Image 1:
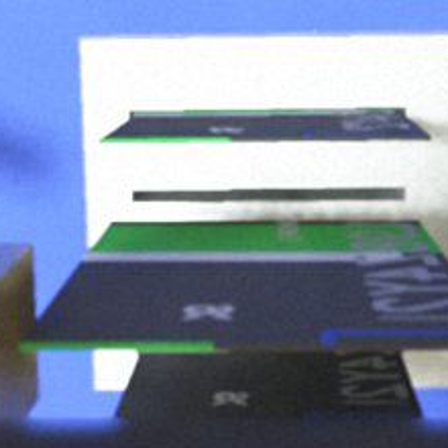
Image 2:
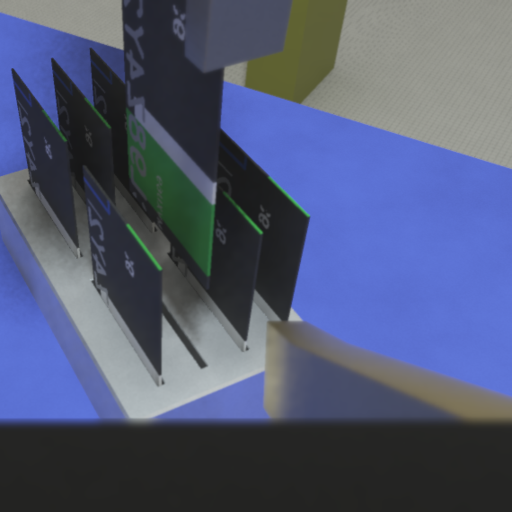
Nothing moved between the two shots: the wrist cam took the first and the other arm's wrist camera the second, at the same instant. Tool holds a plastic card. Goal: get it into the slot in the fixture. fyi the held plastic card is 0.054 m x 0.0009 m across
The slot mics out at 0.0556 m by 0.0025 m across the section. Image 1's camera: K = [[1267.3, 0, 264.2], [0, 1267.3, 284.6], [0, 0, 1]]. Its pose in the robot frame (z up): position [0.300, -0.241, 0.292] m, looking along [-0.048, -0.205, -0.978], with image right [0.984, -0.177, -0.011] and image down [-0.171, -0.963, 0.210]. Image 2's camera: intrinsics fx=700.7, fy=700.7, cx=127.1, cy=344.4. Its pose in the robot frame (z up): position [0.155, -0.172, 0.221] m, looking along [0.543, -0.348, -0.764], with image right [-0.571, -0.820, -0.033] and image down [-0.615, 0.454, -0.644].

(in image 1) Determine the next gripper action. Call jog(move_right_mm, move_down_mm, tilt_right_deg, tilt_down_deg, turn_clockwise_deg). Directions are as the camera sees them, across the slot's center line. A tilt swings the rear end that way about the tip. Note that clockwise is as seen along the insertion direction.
jog(0.3, 0.4, -1, 0, -1)
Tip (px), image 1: [264, 221]
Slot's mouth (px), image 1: [267, 195]
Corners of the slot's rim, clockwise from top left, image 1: [131, 190], [404, 187], [404, 199], [132, 202]
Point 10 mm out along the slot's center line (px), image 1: [267, 202]
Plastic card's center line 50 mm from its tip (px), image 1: [264, 280]
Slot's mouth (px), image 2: [166, 312]
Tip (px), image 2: [166, 236]
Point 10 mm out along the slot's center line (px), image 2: [166, 293]
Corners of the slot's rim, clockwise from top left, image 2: [129, 266], [135, 264], [207, 365], [201, 368]
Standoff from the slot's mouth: 36.4 mm
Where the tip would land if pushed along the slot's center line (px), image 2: [165, 313]
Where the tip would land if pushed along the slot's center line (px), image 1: [266, 193]
